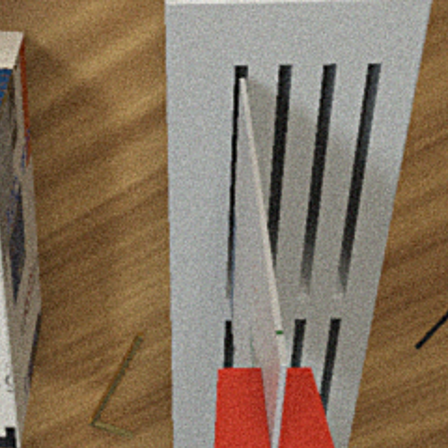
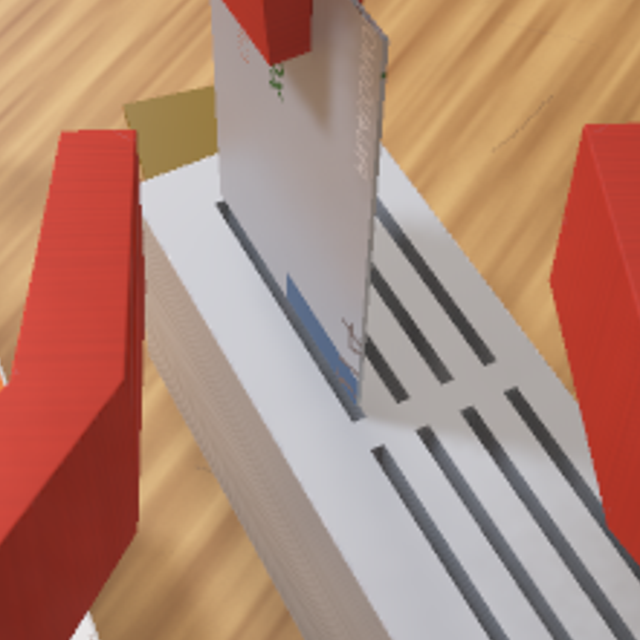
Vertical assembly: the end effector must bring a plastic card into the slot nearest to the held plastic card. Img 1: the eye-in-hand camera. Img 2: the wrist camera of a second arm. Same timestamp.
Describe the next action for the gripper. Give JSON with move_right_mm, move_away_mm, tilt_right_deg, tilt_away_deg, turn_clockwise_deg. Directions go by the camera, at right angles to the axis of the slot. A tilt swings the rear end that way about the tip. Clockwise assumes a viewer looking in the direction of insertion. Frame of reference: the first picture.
{"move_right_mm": 0.0, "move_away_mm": -0.1, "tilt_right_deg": 0, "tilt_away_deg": 0, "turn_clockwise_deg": 0}
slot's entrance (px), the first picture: (235, 195)
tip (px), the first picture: (236, 203)
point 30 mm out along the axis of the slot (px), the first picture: (244, 272)
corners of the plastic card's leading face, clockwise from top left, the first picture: (239, 85), (244, 85), (234, 300), (230, 300)
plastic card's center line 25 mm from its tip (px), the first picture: (243, 268)
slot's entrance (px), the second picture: (286, 304)
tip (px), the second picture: (286, 293)
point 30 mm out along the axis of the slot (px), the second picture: (286, 198)
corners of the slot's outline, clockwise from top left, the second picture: (214, 203), (227, 198), (366, 417), (352, 423)
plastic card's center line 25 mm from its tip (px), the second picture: (286, 205)
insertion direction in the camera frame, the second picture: [0.05, 0.61, 0.79]
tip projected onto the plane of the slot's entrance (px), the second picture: (286, 304)
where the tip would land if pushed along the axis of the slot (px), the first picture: (235, 195)
